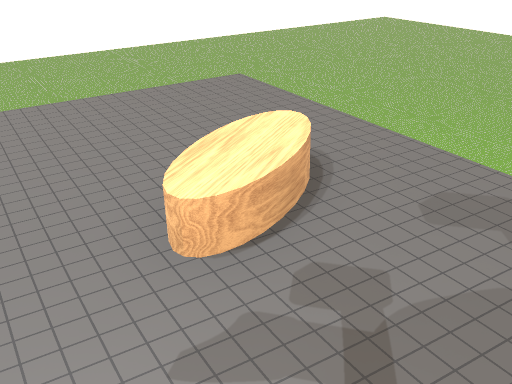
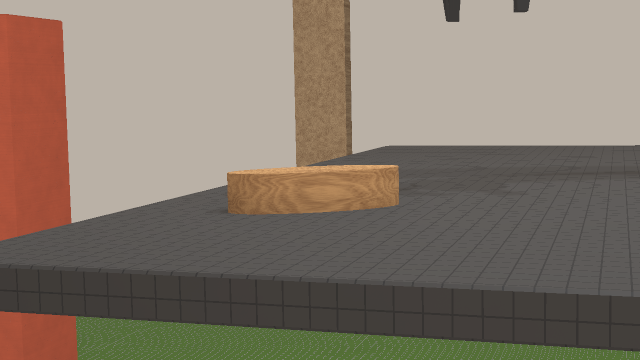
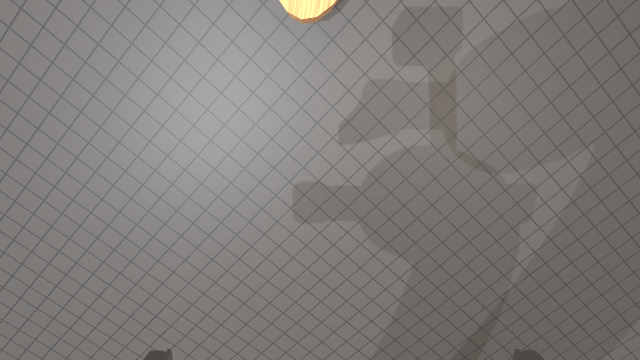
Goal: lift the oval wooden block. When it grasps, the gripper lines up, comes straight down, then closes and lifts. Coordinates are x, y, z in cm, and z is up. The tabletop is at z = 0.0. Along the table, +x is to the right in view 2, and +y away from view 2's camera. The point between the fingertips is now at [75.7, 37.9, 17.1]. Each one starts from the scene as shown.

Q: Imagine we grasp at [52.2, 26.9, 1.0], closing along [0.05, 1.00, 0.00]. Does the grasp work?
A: No

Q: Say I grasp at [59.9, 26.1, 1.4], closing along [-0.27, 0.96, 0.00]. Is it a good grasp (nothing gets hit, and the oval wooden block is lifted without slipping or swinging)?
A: No.

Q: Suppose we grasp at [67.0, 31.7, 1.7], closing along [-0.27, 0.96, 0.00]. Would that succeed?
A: No.

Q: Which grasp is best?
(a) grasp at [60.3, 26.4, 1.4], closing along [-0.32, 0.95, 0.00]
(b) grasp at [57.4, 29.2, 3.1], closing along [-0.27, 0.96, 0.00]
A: (b)
